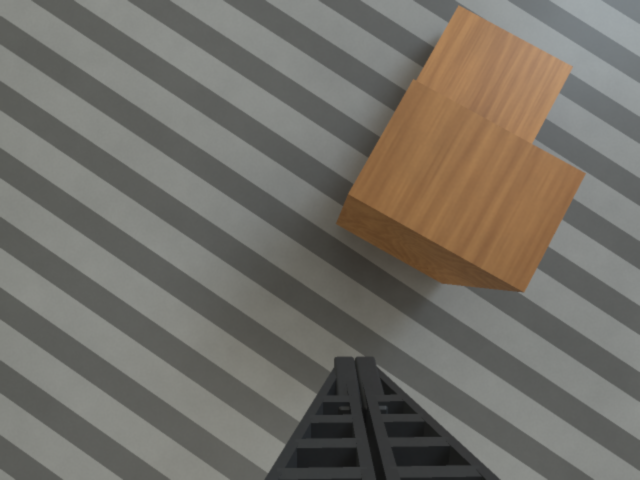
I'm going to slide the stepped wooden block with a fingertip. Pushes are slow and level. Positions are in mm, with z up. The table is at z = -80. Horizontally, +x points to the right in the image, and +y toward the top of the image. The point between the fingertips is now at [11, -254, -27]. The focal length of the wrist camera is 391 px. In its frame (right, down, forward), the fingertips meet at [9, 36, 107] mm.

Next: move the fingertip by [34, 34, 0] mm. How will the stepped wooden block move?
It slides, and turns counterclockwise by about 10° (seen from above).

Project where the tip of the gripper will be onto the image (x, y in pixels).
[474, 246]
